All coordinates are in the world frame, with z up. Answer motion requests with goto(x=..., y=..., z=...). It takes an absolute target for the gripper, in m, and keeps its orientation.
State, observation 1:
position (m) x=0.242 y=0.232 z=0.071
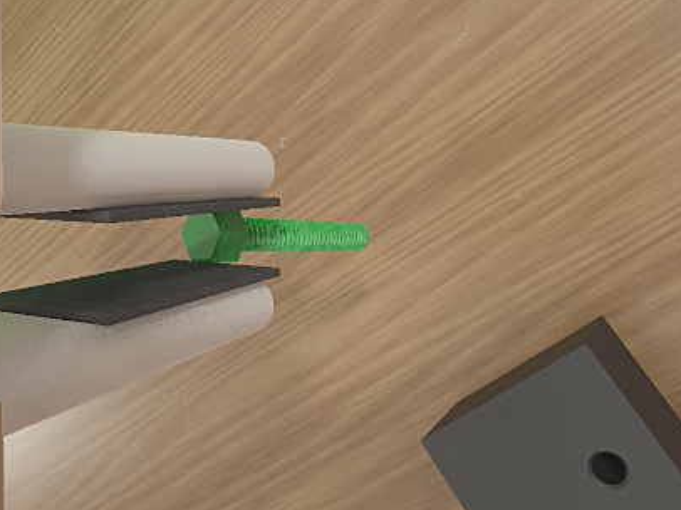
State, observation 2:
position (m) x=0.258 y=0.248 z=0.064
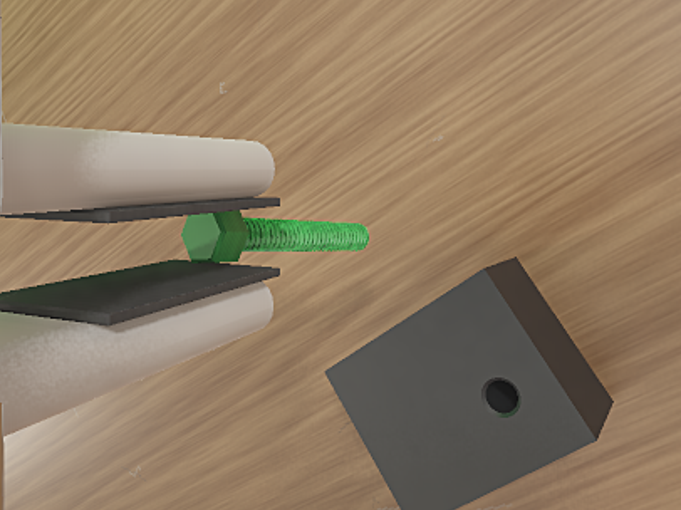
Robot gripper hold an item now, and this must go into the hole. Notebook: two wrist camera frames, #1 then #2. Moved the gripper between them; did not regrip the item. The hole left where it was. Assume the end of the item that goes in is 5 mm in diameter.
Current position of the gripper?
x=0.258 y=0.248 z=0.064
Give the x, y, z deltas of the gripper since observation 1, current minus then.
x=0.016 y=0.016 z=-0.007
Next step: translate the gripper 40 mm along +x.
goto(x=0.298, y=0.248, z=0.064)
